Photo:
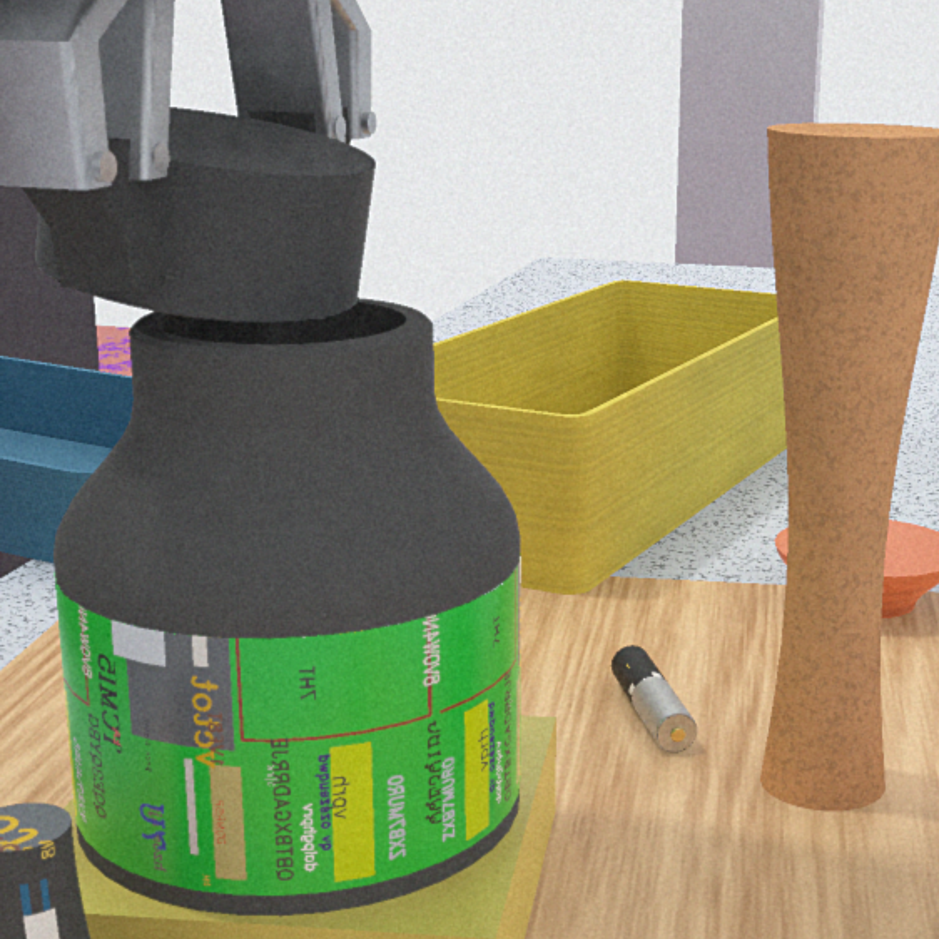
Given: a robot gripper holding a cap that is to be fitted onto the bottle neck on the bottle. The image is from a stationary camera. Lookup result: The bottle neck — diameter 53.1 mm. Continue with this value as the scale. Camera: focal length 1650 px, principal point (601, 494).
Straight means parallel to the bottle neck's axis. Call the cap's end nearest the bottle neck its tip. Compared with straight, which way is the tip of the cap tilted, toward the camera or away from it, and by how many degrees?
Away from the camera, 5°

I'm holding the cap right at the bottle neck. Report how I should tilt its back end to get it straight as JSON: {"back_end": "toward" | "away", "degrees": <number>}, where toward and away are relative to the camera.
{"back_end": "away", "degrees": 5}

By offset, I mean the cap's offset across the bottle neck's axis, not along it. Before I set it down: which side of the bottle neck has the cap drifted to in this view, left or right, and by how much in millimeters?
Left, 14 millimeters

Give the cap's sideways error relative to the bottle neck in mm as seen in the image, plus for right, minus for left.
-14 mm

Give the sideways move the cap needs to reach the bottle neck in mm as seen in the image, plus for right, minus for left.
+14 mm

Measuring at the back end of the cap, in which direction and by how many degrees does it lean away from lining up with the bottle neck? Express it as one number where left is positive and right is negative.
-9°

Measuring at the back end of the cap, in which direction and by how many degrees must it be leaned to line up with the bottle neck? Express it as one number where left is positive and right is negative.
+9°

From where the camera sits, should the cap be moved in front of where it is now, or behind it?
in front

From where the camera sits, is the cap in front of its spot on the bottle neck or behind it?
behind

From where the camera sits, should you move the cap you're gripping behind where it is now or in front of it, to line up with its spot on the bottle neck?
In front
